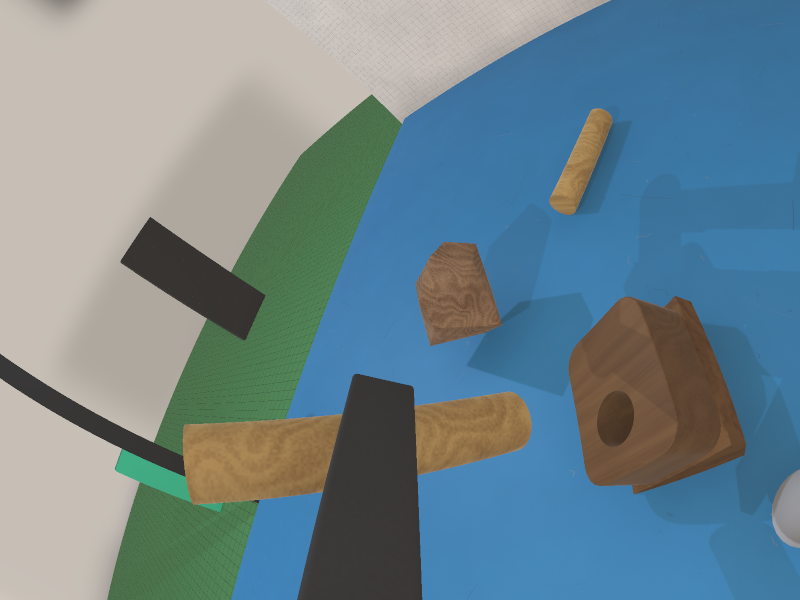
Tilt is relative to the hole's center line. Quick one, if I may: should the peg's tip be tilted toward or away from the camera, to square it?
Toward
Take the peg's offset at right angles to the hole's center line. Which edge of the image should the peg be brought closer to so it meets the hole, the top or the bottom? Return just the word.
top
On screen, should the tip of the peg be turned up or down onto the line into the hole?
down
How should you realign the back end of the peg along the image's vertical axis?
Tilt it up
